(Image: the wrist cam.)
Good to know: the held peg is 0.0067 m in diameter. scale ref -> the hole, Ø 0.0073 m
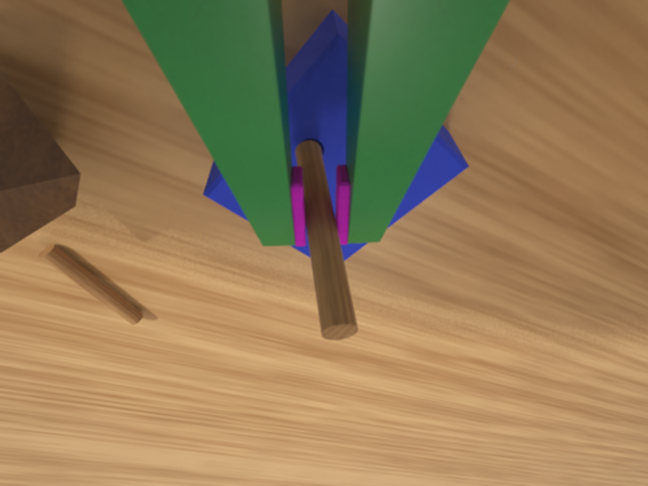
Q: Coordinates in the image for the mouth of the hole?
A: [310, 150]

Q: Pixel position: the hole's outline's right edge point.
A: [324, 150]

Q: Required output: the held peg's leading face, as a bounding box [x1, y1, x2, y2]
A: [295, 140, 320, 161]

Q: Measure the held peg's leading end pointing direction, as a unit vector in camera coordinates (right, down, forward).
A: [-0.14, -0.79, 0.60]

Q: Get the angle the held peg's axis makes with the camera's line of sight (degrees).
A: 40

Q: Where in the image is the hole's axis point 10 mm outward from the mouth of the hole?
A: [311, 171]

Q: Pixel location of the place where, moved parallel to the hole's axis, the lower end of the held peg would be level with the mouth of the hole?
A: [308, 145]

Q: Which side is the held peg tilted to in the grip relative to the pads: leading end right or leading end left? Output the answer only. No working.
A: left

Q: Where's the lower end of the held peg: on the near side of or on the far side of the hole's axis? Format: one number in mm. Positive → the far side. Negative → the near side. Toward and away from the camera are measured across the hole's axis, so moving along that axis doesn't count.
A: -1.6

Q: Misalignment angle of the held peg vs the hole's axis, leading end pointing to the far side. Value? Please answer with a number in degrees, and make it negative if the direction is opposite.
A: -9

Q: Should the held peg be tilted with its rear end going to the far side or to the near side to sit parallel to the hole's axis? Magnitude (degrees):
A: 9° to the near side

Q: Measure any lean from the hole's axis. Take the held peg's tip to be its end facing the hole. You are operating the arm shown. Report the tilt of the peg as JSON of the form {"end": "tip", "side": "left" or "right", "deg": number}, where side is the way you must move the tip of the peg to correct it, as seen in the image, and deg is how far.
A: {"end": "tip", "side": "right", "deg": 5}

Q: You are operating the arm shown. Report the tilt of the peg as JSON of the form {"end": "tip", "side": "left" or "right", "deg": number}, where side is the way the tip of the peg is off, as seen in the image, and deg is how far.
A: {"end": "tip", "side": "left", "deg": 5}

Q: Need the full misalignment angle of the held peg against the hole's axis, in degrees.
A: 11
